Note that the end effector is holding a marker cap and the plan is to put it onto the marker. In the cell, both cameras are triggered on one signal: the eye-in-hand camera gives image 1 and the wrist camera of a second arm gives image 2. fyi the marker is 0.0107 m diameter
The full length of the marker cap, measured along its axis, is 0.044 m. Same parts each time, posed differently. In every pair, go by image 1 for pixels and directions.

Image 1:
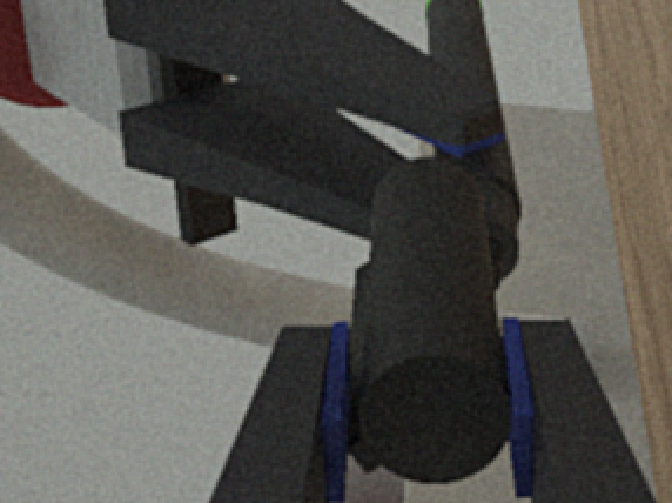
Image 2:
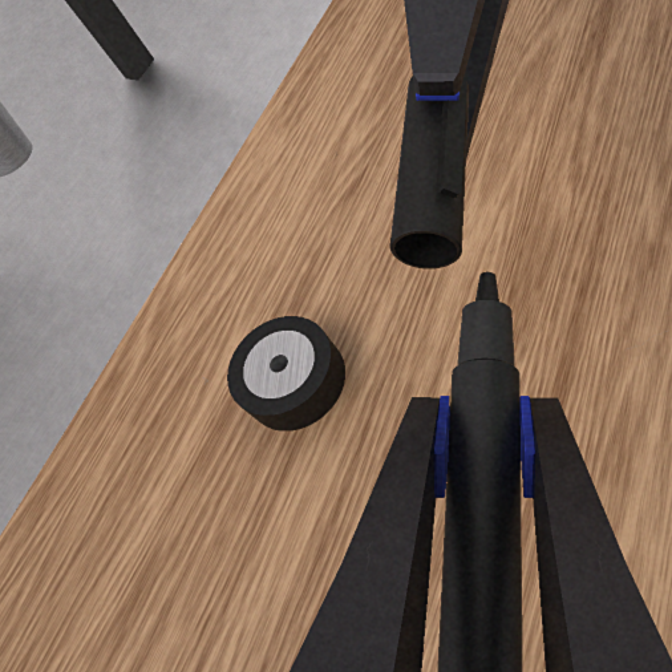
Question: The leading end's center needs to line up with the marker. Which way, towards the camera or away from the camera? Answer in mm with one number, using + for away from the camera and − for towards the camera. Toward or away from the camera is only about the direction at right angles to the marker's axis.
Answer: 12.2

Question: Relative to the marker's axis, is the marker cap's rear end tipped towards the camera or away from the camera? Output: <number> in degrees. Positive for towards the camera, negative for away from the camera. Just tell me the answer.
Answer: 0.0
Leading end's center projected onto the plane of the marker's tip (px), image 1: (427, 202)
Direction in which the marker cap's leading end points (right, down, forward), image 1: [-0.01, -0.32, 0.95]

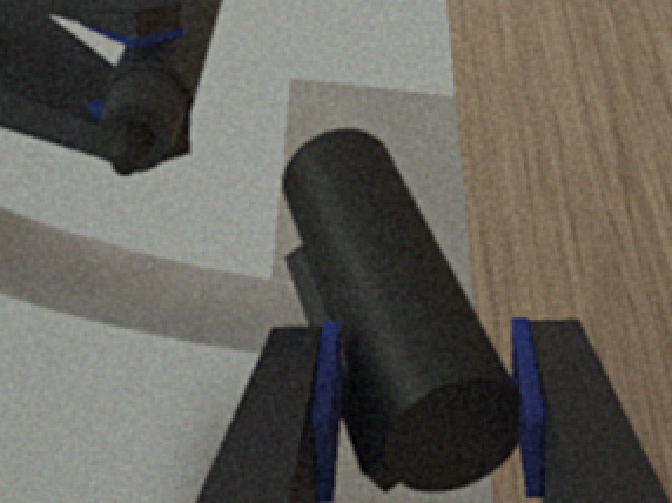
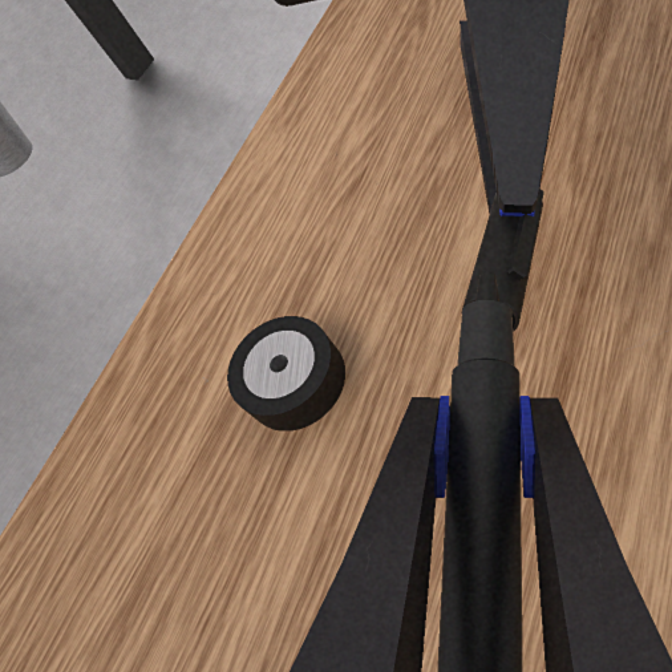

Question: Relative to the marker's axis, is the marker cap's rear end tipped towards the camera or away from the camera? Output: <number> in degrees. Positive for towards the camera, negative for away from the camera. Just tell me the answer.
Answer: -6.8
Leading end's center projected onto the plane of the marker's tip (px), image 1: (336, 160)
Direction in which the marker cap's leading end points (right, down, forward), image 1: [-0.30, -0.46, 0.84]

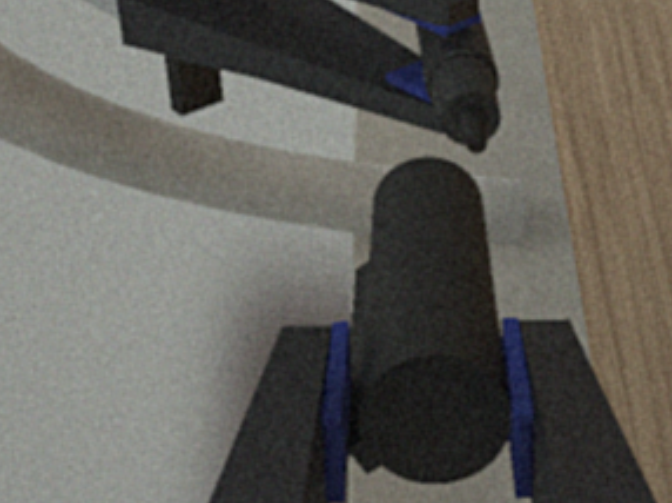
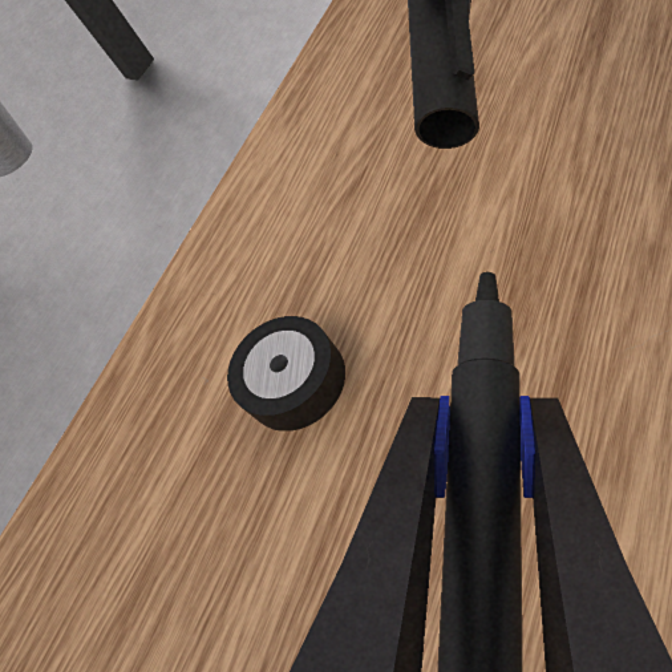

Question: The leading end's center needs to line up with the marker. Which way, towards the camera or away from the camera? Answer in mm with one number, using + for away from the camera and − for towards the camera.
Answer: 10.4

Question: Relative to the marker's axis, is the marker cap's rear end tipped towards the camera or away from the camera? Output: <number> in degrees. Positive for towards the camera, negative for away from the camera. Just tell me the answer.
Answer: 6.8
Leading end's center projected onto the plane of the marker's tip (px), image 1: (412, 94)
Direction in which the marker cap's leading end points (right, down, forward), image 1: [-0.01, -0.32, 0.95]

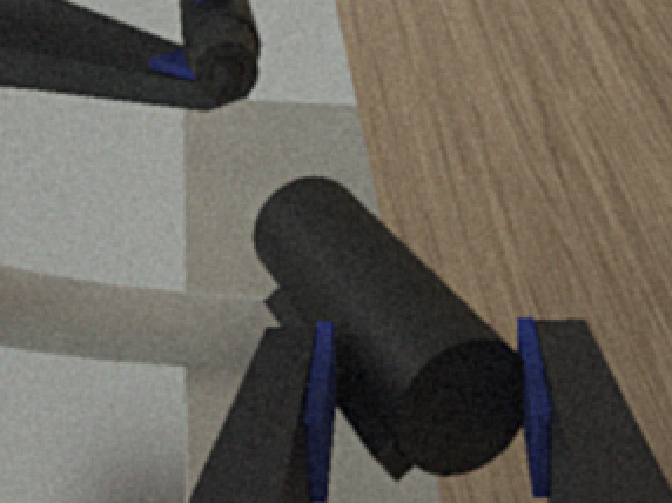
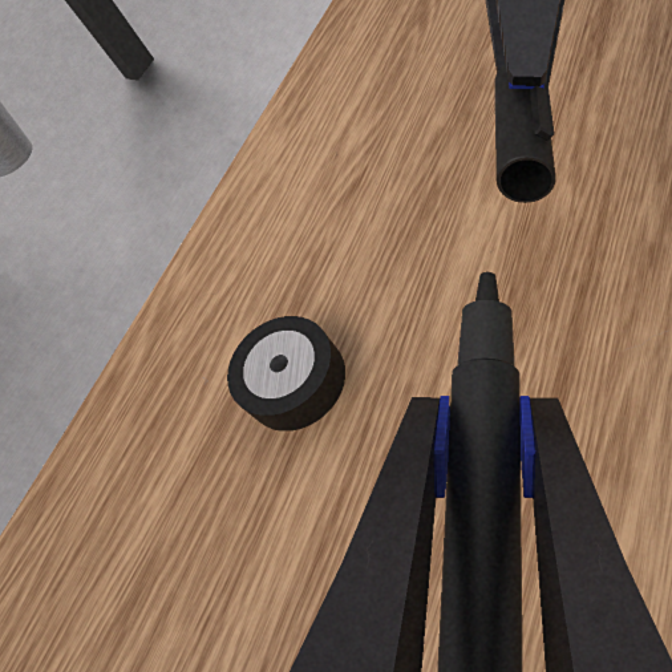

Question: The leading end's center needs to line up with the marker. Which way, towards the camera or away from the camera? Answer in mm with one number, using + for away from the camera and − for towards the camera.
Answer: -9.3
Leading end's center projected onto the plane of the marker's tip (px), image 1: (281, 139)
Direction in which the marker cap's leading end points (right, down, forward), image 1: [-0.41, -0.25, 0.88]

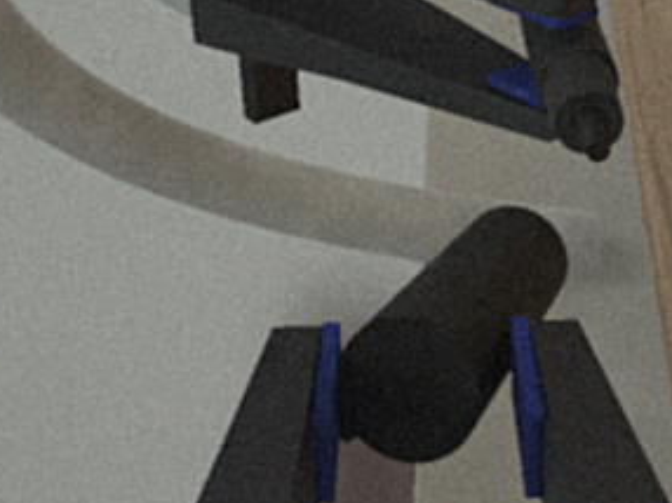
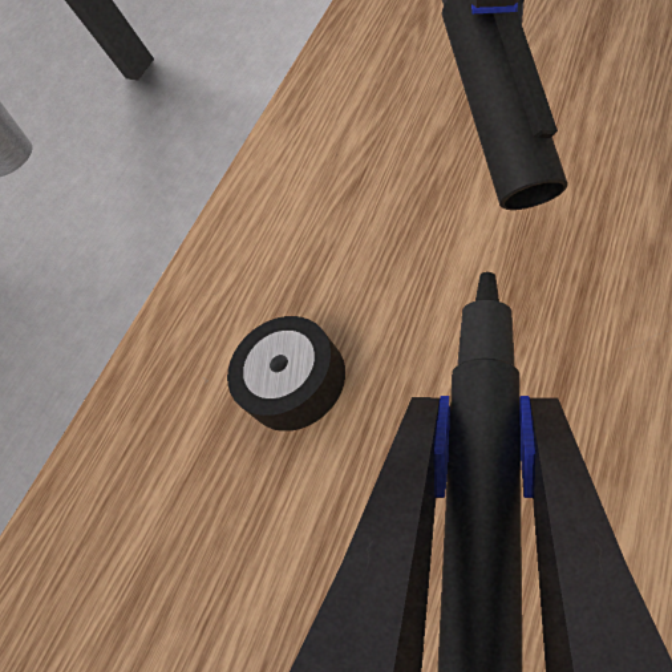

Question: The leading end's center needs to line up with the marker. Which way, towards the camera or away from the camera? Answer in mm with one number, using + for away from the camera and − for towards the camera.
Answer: -6.2

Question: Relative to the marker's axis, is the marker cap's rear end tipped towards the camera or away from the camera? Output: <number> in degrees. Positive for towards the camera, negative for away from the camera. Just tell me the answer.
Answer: 20.6
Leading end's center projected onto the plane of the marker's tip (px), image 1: (507, 213)
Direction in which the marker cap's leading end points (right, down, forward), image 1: [0.30, -0.11, 0.95]
